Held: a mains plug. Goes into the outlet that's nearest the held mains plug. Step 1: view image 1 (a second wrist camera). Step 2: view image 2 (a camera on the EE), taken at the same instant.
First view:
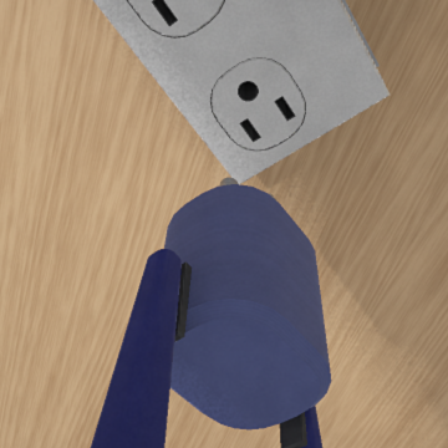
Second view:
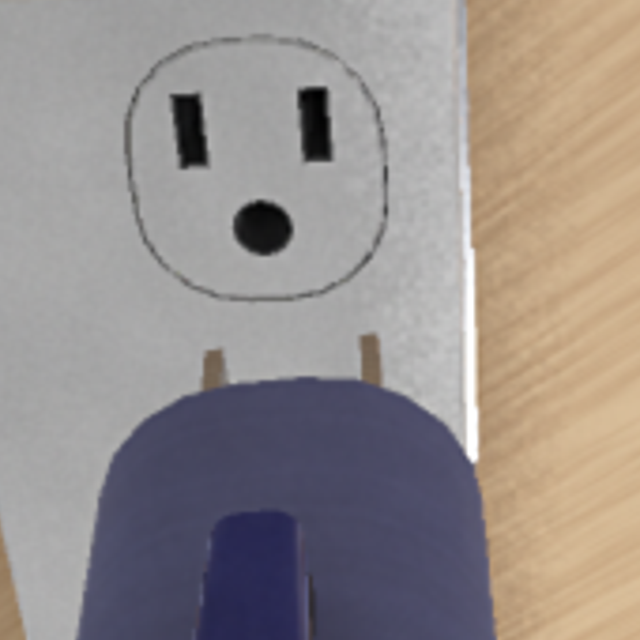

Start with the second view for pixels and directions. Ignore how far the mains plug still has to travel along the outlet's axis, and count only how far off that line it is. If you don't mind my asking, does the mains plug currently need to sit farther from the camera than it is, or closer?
farther
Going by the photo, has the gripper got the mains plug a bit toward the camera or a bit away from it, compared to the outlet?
A bit toward the camera, 1.2 mm.
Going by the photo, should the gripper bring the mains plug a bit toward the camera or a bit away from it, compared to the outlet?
A bit away from the camera, 1.2 mm.
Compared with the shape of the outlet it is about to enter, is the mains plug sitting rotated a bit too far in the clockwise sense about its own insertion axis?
No
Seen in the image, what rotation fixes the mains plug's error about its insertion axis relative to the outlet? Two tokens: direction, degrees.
clockwise 3
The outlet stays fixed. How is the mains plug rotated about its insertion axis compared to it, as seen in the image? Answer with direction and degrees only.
counterclockwise 3 degrees
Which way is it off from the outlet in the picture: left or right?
Right
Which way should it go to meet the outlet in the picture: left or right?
Left
